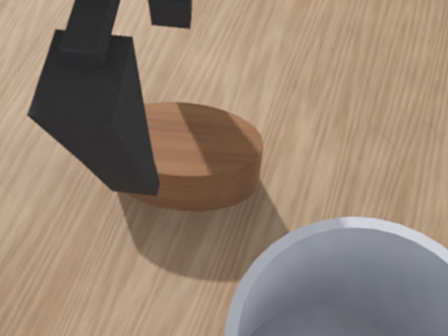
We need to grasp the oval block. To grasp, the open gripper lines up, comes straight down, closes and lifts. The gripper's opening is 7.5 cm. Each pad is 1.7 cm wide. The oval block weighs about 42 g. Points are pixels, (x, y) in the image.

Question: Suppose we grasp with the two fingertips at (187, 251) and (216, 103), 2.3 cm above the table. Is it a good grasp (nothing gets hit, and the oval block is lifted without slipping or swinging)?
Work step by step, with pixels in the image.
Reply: Way in: clear.
The fingers overlap it by 1.0 cm from their tips.
Width at the pads: 3.6 cm
Once gripped, the pads press on it head-on.
Weight: about 42 g
Center of mass: (182, 158), 1.1 cm horizontally from the middle of where it's gripped
The pads can hold that.
Answer: Yes.
